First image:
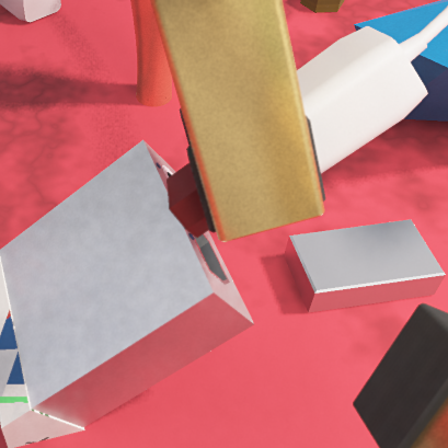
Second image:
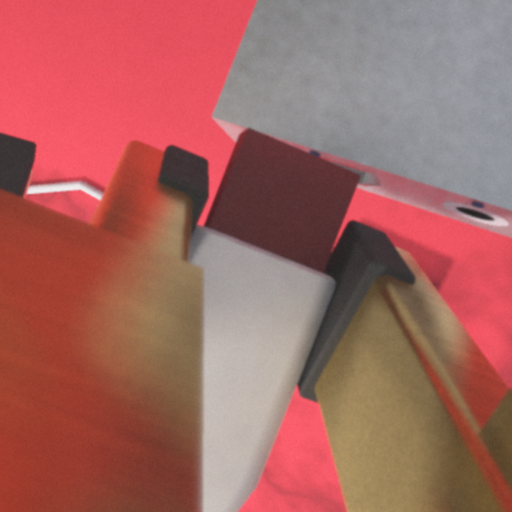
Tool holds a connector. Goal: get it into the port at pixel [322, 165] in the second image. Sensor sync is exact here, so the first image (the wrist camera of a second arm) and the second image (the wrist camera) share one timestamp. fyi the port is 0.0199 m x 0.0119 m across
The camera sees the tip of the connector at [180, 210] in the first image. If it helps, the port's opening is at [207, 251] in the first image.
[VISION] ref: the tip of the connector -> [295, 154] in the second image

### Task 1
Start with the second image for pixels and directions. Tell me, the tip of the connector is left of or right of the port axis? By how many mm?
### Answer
5.0 mm left
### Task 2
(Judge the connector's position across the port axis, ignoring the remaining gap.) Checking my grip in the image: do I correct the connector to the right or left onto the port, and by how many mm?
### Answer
Right, 5.0 mm
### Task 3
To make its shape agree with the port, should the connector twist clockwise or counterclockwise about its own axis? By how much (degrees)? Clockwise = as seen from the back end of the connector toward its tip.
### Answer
28 deg counterclockwise
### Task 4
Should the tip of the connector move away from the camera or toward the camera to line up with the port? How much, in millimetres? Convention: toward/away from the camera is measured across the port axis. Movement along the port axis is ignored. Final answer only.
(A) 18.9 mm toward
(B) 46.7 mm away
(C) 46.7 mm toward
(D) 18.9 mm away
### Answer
D
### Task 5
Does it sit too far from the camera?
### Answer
No.
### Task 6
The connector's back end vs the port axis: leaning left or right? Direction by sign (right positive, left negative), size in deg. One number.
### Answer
0
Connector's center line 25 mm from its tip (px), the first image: [269, 148]
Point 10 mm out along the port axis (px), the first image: [238, 230]
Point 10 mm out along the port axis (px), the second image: [303, 215]
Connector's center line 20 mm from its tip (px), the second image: [250, 271]
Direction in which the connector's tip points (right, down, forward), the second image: [0.36, -0.93, 0.00]
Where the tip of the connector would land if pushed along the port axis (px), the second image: [303, 134]
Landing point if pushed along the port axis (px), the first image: [169, 218]
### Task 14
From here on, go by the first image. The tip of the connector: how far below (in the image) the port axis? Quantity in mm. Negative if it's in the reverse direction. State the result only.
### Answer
-12.3
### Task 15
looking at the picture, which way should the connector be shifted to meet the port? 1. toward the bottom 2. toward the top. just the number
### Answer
1
